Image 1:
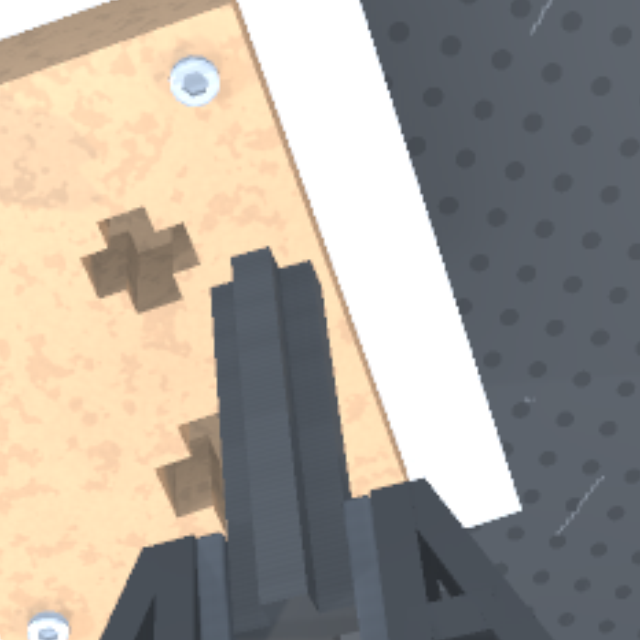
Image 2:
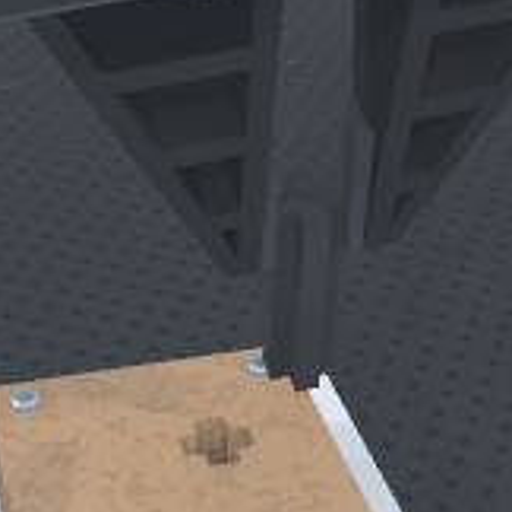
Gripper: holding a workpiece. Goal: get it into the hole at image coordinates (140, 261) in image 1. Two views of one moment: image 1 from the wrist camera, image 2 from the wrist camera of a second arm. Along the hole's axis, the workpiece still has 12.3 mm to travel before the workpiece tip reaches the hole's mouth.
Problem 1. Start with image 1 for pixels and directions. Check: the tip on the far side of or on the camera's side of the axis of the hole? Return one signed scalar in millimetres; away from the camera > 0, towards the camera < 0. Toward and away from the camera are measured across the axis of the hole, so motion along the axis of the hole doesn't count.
-2.4

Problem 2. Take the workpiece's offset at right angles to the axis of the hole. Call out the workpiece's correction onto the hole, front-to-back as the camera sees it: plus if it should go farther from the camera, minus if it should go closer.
+2.4 mm

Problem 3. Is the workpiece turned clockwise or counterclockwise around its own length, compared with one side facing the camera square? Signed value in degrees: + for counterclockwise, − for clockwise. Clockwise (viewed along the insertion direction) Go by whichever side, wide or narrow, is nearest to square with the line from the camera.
13.4

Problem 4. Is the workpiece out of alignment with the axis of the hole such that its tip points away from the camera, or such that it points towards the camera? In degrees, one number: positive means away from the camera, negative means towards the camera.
-19.2

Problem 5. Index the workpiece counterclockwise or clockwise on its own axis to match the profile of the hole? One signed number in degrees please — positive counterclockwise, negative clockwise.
0.0

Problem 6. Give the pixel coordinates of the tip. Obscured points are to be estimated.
x=266, y=286

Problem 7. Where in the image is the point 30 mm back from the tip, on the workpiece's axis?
x=296, y=571

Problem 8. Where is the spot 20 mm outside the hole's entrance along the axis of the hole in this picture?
x=139, y=362

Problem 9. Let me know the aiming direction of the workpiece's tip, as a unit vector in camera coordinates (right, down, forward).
[-0.10, -0.73, 0.68]

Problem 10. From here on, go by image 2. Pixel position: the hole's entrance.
x=216, y=440

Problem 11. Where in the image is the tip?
x=297, y=363

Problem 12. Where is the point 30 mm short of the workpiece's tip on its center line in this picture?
x=305, y=225

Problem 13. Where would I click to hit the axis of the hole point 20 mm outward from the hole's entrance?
x=217, y=325

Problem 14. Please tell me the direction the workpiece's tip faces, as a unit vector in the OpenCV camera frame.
[0.02, 0.65, 0.76]

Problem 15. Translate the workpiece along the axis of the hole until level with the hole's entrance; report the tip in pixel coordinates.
x=294, y=432

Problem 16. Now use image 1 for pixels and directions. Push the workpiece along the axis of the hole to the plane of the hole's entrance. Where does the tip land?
x=257, y=230

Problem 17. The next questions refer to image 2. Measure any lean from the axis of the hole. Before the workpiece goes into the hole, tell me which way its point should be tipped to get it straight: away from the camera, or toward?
Toward

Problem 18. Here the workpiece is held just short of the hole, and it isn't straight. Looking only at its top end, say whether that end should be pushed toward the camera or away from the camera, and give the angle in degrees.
Away from the camera, 19.2°
